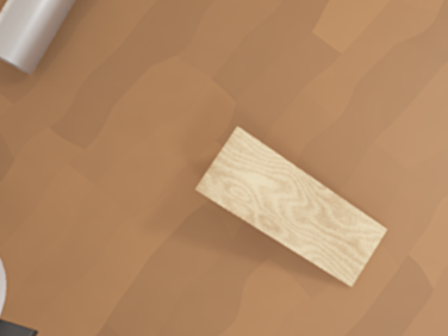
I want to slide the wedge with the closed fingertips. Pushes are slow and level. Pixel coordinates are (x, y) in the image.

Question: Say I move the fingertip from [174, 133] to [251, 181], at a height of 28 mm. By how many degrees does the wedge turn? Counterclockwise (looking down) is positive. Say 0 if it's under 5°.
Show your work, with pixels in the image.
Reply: In the image, it goes mostly right.
The center of mass is at [277, 198].
The push's line passes through the center of mass.
Pushing right, through the center of mass, slides it with almost no turn.
Answer: 0
